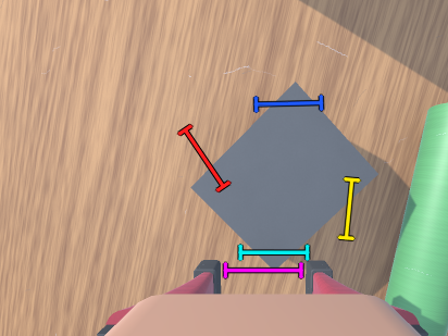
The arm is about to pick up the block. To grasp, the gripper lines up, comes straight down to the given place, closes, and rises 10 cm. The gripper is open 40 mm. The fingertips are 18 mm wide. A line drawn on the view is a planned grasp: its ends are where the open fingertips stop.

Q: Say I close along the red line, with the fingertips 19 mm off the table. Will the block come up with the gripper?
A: No.
